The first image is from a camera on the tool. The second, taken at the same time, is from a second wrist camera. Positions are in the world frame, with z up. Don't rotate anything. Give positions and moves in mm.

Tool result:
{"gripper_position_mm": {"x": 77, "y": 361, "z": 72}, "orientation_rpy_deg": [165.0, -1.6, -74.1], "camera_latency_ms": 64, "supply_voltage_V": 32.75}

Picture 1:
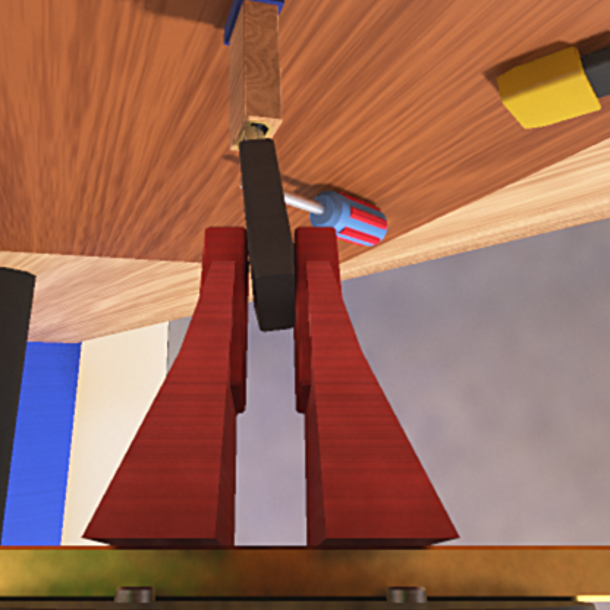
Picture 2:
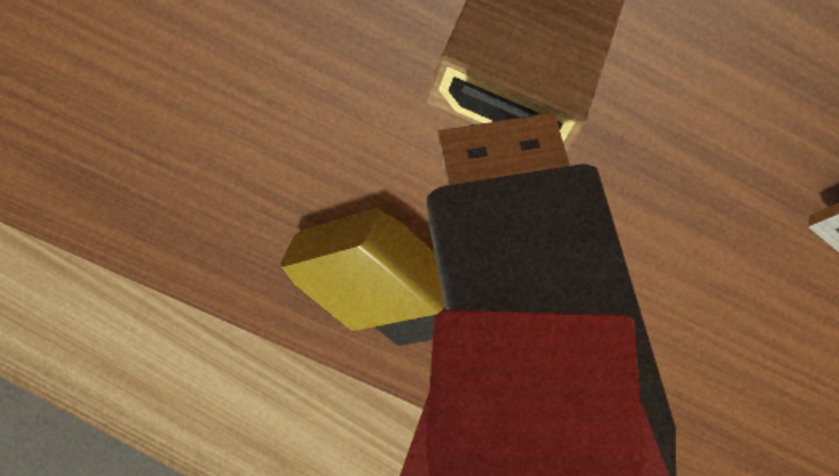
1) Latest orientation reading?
[165.0, -1.6, -74.1]
